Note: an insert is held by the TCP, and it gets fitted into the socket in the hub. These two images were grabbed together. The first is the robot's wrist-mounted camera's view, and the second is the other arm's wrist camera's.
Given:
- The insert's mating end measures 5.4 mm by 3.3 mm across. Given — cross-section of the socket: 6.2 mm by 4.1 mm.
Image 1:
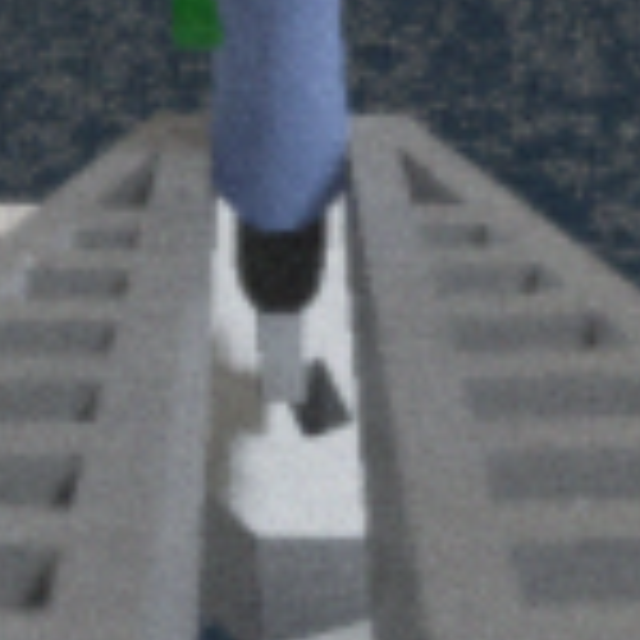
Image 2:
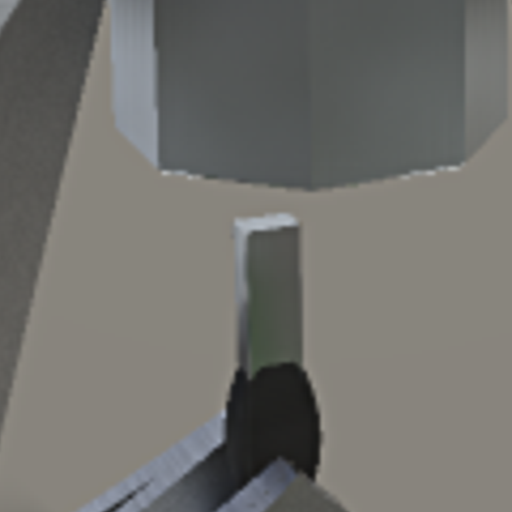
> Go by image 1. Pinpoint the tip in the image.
(281, 371)

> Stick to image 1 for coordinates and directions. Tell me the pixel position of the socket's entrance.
(313, 397)

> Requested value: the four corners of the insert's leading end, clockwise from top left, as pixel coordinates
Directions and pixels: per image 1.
(258, 339), (303, 338), (304, 404), (259, 405)

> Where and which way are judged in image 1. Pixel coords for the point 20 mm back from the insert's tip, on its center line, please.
(280, 240)

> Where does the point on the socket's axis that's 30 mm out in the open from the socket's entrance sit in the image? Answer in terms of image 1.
(316, 203)

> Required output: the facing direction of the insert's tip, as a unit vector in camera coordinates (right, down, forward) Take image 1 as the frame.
[-0.01, 0.65, 0.76]

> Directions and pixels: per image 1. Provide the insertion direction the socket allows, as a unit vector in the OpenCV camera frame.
[-0.01, 0.65, 0.76]

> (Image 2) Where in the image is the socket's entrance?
(265, 143)

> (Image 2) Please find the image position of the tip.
(266, 222)

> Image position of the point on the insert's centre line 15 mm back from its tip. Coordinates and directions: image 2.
(270, 368)

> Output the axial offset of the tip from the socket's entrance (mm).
7

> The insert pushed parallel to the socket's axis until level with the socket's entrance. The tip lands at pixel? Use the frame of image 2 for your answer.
(265, 152)

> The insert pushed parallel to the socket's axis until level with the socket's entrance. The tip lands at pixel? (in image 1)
(281, 410)

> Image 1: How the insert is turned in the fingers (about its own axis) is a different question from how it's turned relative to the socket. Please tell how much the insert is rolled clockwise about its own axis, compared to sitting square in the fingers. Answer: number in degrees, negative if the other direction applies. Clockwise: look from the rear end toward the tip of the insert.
0

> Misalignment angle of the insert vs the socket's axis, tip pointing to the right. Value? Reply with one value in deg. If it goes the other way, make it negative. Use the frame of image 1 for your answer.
0

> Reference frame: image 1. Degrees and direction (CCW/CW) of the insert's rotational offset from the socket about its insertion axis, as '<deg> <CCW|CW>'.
22 CW

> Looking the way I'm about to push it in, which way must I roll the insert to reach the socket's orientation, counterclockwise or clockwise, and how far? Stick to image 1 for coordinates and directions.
Counterclockwise, 22°.

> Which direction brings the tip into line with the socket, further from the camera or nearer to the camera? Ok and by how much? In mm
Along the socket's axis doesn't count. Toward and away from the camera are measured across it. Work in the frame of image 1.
1 mm further

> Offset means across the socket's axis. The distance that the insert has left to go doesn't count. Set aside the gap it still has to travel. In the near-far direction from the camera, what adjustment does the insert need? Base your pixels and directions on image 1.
Move it farther from the camera.
